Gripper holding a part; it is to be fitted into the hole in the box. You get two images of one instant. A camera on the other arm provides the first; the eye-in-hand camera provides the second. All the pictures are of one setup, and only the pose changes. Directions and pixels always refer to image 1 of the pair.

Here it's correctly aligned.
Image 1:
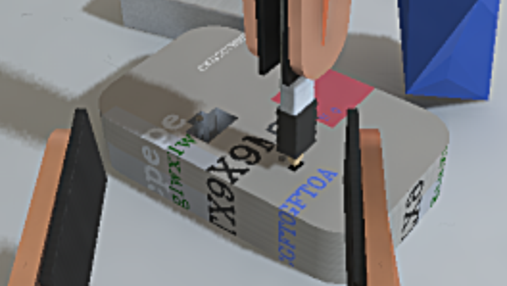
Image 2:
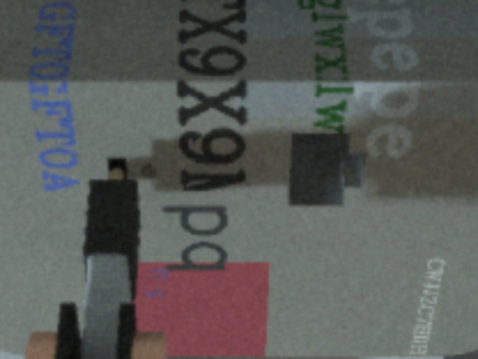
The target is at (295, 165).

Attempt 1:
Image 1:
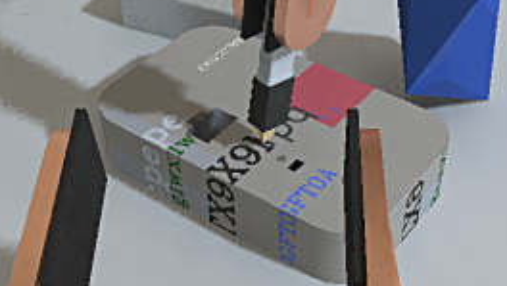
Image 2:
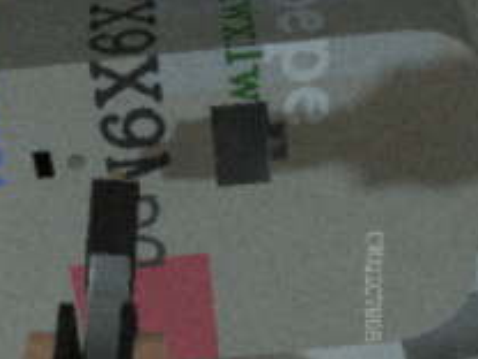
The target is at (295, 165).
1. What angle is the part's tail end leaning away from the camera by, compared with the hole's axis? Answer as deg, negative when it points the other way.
3

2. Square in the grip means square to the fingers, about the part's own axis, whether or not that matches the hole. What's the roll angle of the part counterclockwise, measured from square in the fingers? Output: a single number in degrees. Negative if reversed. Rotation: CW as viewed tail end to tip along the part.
-5
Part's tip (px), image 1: (264, 139)

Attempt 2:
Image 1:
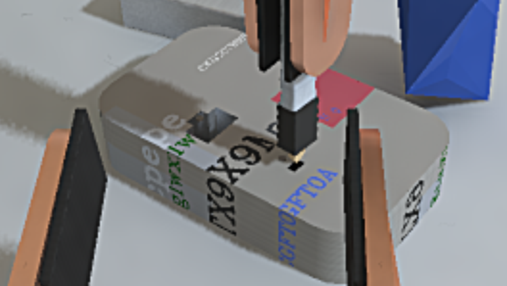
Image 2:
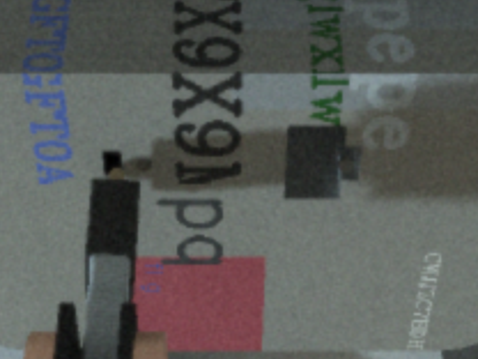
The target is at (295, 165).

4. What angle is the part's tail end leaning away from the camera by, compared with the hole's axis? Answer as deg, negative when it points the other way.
0

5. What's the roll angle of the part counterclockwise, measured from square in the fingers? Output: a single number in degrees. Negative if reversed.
-5
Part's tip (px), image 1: (296, 160)
